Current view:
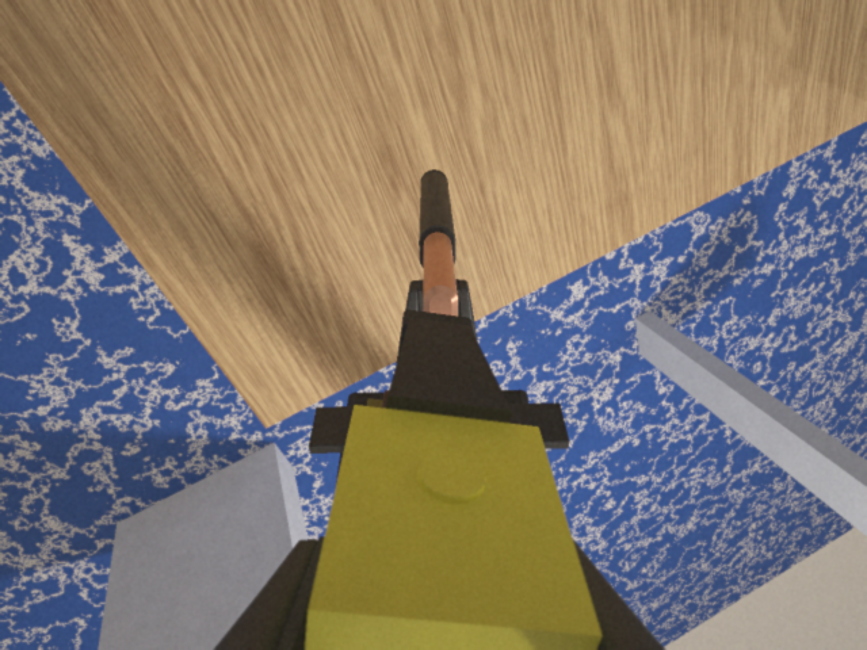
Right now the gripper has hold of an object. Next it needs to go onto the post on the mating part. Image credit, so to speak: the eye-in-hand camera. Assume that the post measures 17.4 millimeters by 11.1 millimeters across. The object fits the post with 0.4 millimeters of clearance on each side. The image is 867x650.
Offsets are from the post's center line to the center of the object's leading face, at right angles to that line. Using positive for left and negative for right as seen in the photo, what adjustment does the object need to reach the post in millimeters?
-3.1 mm
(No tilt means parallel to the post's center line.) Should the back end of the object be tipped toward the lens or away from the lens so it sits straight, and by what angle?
Away from the lens, 4°
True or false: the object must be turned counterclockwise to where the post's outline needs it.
True
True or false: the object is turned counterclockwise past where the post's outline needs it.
False
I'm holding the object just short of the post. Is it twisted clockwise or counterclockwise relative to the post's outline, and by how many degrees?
Clockwise, 9 degrees.
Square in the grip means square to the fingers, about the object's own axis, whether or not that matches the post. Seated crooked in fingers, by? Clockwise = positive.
+9°
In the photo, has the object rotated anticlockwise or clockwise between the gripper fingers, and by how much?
It has rotated 9° clockwise between the fingers.
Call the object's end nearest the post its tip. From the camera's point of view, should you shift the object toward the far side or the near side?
The far side
